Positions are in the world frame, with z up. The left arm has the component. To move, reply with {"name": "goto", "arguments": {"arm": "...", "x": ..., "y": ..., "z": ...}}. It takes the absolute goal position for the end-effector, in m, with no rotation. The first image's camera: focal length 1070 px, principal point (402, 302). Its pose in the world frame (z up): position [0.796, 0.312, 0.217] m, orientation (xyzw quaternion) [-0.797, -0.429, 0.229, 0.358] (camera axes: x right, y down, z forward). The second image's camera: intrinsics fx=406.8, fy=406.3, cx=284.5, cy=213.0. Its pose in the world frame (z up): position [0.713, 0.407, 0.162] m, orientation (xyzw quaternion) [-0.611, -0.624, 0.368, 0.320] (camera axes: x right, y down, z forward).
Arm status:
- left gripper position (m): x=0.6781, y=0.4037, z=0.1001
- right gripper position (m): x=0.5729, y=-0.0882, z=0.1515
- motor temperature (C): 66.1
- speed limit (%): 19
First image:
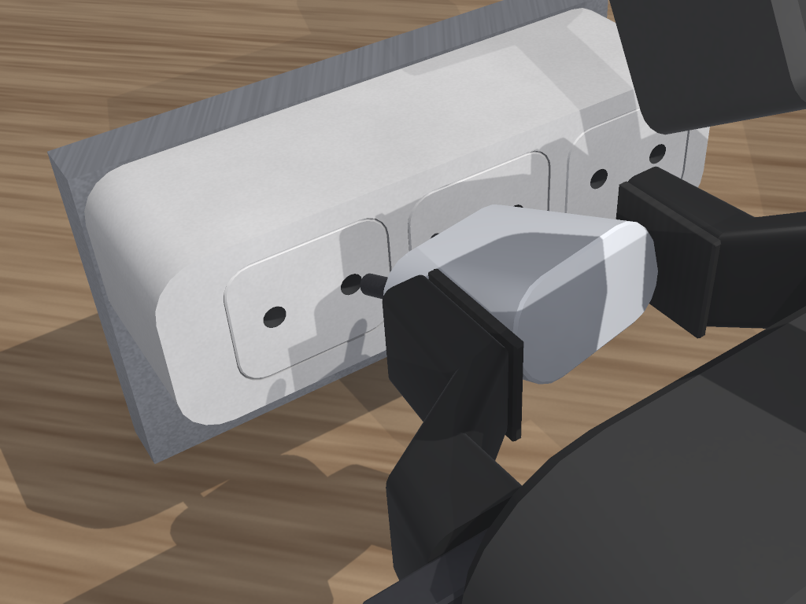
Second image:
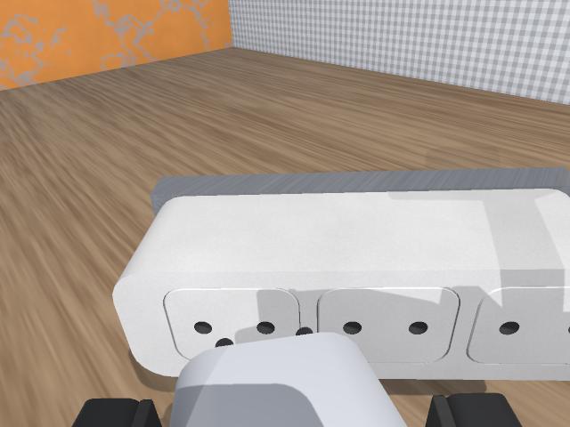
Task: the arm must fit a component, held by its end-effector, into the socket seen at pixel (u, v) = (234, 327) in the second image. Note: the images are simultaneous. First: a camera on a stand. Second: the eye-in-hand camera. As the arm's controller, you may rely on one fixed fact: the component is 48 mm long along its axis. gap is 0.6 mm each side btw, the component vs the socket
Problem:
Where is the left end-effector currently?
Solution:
x=0.6781, y=0.4037, z=0.1001
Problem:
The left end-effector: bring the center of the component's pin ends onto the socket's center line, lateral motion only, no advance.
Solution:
{"name": "goto", "arguments": {"arm": "left", "x": 0.6781, "y": 0.3915, "z": 0.0837}}
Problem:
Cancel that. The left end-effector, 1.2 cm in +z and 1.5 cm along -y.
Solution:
{"name": "goto", "arguments": {"arm": "left", "x": 0.6781, "y": 0.3887, "z": 0.1121}}
